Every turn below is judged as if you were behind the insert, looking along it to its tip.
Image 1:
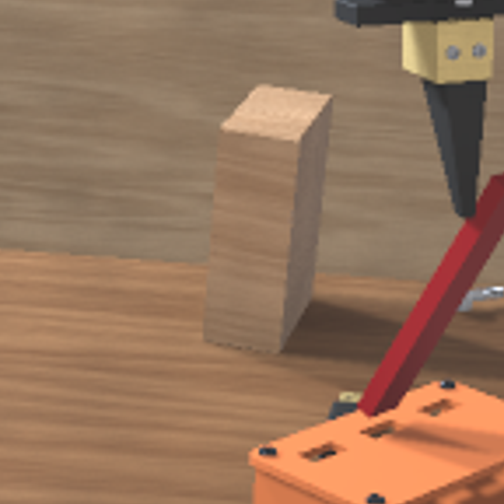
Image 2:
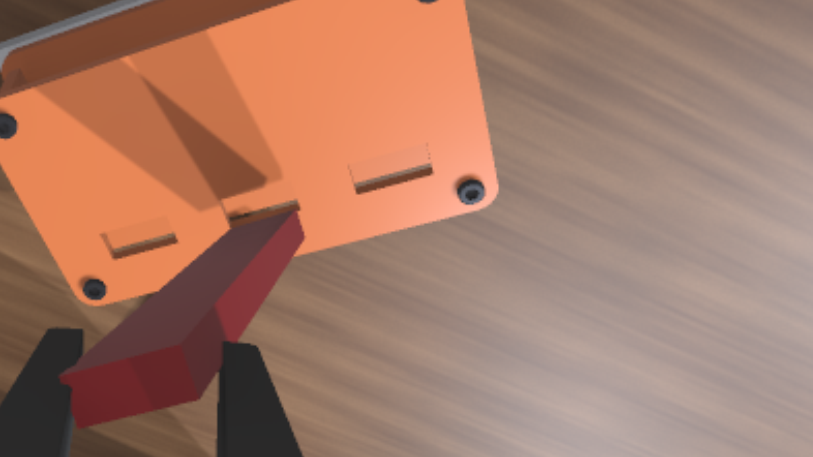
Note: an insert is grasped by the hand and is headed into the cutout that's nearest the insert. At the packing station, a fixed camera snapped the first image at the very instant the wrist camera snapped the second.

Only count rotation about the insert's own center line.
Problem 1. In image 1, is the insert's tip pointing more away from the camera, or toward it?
Away
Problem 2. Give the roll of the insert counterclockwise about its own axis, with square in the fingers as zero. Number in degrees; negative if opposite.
+24
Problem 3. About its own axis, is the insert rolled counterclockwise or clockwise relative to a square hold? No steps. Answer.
Counterclockwise
